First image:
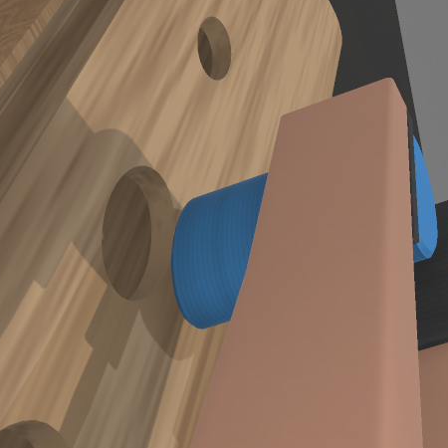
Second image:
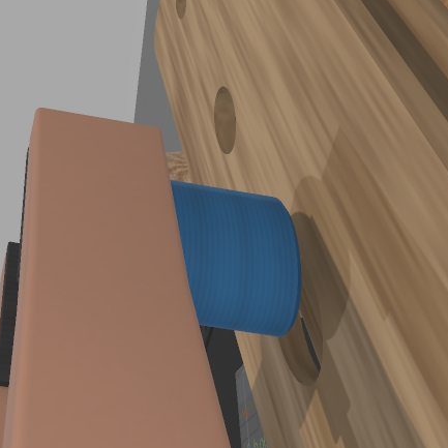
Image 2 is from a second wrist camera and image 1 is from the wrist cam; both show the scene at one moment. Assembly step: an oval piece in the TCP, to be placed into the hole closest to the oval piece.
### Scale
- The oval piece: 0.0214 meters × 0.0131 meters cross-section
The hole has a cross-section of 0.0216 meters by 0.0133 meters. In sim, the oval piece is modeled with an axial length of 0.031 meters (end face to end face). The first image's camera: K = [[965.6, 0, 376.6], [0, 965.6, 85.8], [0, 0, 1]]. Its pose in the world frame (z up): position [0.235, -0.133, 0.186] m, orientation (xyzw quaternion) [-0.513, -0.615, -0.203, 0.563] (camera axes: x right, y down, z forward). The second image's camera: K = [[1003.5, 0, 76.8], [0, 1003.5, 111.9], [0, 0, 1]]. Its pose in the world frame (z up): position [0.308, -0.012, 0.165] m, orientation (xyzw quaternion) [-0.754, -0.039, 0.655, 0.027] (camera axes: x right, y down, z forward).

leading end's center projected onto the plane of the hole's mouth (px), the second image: (310,267)
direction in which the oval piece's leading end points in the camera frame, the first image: [-0.92, 0.33, 0.20]

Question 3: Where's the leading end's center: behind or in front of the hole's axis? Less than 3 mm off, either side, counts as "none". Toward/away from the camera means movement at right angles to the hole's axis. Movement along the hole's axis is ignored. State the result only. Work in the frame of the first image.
behind
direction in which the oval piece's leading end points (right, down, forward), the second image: [0.98, 0.17, 0.10]

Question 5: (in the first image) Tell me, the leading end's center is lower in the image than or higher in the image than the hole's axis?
lower
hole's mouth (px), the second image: (295,312)

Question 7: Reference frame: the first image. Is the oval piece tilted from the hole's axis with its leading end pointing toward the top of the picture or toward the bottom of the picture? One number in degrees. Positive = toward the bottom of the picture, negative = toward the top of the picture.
0
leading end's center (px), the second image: (279,264)
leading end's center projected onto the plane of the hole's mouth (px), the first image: (171,269)
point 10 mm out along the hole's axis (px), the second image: (218,306)
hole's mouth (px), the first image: (140,230)
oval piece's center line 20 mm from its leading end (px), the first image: (338,214)
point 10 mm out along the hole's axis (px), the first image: (207,207)
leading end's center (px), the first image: (197,261)

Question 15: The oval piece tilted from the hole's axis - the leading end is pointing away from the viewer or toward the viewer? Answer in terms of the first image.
toward

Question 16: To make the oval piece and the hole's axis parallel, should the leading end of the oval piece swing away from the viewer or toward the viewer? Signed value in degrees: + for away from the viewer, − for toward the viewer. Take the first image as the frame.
5
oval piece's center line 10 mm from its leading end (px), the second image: (200,252)
